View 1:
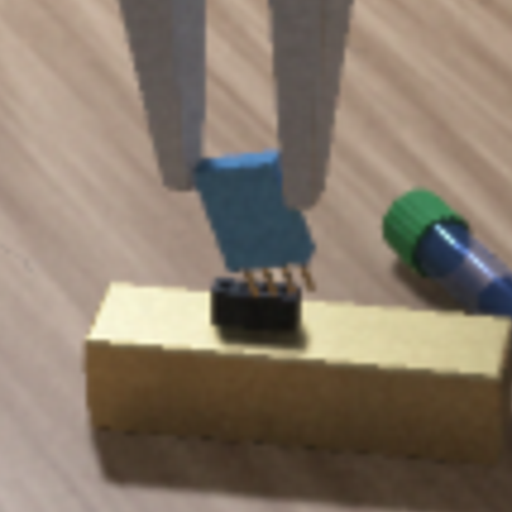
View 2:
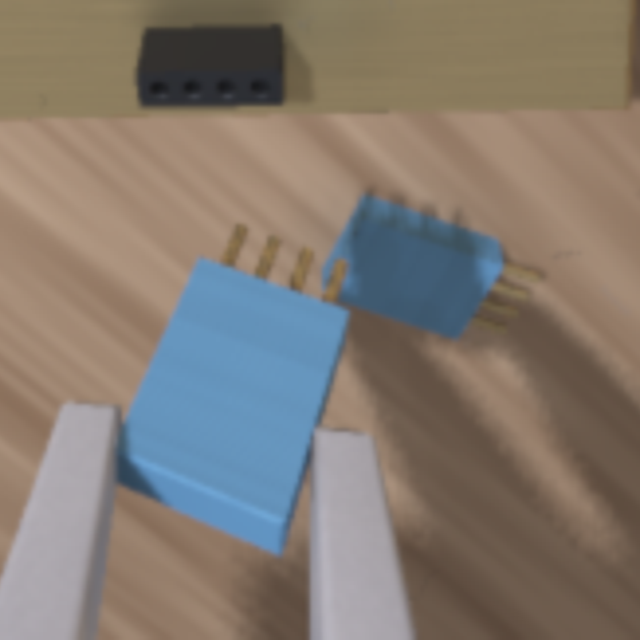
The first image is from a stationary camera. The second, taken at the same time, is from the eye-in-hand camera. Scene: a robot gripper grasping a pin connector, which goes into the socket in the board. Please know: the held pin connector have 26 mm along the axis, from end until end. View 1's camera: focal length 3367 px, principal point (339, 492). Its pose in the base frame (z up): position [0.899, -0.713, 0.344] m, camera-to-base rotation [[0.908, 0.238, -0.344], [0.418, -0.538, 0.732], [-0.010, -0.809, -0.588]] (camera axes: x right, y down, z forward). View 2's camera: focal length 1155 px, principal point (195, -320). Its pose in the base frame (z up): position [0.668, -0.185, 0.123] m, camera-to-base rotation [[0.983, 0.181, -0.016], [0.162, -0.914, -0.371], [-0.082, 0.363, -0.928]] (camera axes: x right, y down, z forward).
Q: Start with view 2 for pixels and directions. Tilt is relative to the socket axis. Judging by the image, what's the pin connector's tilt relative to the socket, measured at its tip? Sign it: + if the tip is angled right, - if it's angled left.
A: 17°

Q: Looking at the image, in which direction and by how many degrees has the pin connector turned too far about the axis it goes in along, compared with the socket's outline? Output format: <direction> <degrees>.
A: clockwise 8

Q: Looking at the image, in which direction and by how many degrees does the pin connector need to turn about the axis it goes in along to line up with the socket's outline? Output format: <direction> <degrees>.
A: counterclockwise 8

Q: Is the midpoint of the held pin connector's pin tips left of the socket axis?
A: no

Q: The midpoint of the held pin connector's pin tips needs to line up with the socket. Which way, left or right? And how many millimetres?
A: left, 9.1 mm

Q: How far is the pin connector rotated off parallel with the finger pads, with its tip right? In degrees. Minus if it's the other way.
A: 17

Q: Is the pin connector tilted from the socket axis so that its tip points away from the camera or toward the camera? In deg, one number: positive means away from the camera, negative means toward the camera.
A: -3

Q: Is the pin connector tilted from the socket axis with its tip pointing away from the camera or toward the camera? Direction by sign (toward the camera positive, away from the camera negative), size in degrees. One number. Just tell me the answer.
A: 3

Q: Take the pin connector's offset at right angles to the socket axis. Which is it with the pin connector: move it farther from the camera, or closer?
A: Move it closer to the camera, 11.9 mm.

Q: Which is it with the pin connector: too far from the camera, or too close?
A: Too far from the camera, 11.9 mm.
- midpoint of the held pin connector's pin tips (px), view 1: (283, 292)
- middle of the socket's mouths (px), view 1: (255, 288)
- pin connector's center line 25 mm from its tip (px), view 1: (237, 168)
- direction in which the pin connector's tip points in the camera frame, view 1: [0.30, 0.79, 0.53]
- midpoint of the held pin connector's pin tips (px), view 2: (291, 245)
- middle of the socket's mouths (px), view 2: (209, 89)
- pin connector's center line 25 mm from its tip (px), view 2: (201, 485)
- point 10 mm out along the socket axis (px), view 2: (202, 161)
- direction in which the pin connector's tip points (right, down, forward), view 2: [0.37, -0.37, 0.85]
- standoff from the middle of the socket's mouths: 8.0 mm
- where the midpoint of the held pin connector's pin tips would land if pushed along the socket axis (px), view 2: (291, 184)
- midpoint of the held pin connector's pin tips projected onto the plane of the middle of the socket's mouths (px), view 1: (284, 331)

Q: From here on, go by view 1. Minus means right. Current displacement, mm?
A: -4.9 mm

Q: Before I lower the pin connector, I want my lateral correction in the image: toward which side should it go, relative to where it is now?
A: The left.
